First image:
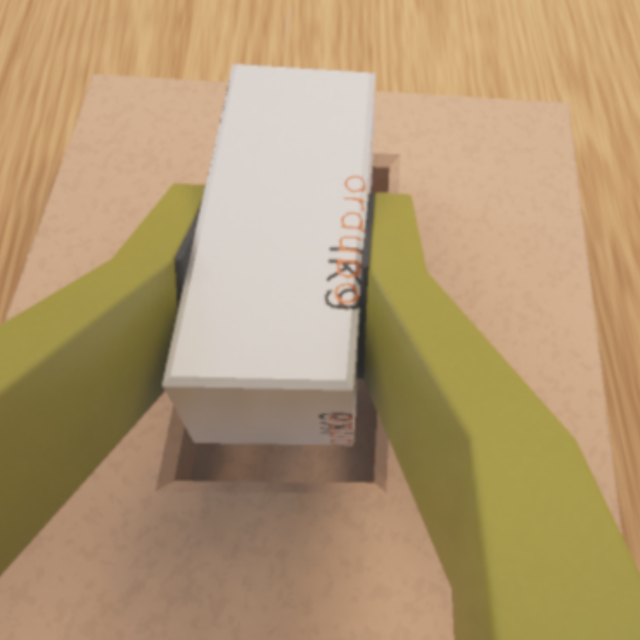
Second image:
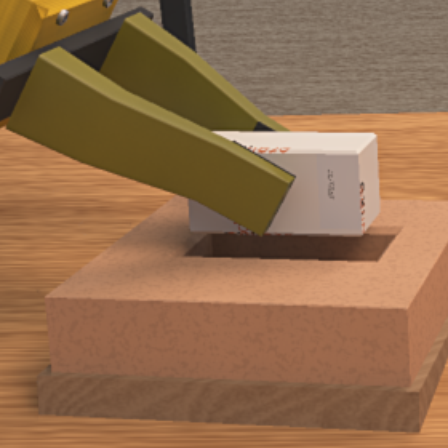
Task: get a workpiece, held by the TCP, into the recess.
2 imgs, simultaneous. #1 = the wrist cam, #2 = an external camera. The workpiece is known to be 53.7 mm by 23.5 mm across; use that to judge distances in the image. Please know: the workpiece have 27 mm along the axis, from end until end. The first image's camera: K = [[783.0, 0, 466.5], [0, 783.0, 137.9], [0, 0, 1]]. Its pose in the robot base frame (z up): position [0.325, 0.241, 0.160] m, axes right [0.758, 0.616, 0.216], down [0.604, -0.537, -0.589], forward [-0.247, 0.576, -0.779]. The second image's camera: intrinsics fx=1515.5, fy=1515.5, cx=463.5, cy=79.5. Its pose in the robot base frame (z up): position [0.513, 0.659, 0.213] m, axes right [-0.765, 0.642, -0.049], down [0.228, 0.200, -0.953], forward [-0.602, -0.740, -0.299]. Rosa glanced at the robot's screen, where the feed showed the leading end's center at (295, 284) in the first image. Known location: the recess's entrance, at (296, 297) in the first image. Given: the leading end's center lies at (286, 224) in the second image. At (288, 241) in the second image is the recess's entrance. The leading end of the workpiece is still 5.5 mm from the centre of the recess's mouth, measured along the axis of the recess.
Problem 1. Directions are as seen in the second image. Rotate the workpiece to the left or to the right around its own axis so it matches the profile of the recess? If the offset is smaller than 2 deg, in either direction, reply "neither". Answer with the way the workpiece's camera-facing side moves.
neither
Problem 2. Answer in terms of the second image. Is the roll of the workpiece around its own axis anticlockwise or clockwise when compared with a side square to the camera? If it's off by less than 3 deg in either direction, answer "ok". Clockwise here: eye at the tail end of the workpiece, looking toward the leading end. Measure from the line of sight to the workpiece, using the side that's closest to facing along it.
Clockwise
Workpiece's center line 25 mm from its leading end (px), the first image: (285, 208)
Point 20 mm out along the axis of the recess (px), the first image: (289, 241)
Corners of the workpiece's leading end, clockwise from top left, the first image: (253, 158), (367, 164), (347, 440), (203, 438)
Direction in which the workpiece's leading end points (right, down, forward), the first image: [-0.11, 0.60, 0.79]
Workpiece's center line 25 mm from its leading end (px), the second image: (282, 145)
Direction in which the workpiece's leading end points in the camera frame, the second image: [0.03, 0.98, 0.20]
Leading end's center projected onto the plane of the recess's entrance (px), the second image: (287, 241)
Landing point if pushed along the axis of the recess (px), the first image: (297, 298)
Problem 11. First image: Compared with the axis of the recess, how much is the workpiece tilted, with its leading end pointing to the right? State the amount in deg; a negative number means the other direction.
0
